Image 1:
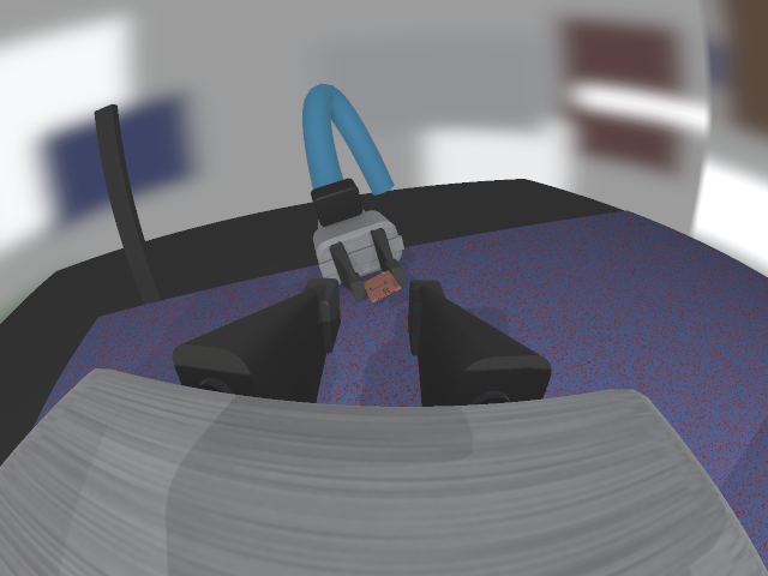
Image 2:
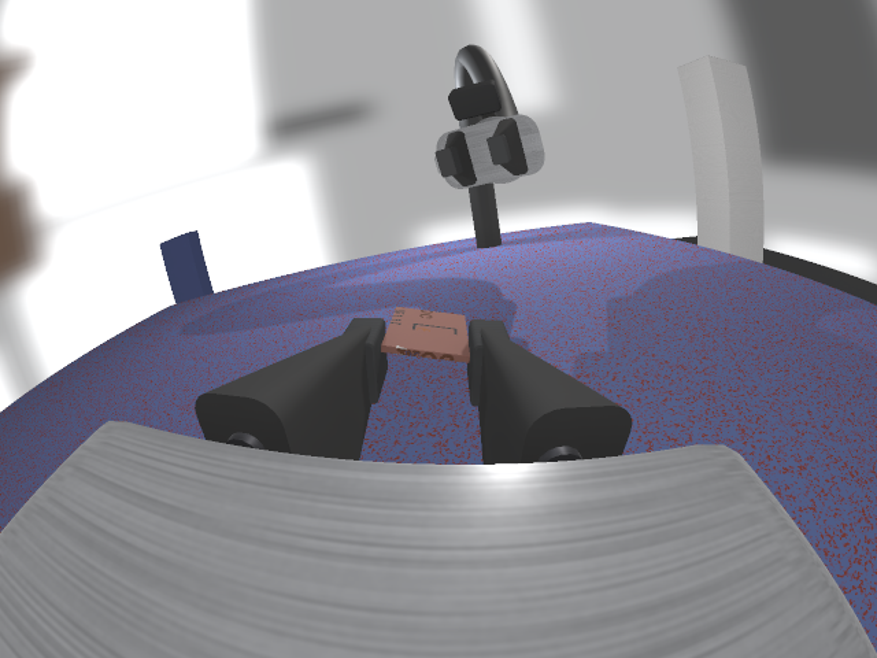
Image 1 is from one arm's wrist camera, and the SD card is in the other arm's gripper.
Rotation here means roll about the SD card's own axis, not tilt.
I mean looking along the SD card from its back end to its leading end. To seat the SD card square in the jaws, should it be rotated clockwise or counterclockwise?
Counterclockwise

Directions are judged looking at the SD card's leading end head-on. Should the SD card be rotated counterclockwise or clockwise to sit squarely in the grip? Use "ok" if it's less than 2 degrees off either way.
Clockwise

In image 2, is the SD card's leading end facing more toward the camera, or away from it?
Away

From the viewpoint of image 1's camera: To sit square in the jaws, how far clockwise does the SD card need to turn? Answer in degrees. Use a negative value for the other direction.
6.7
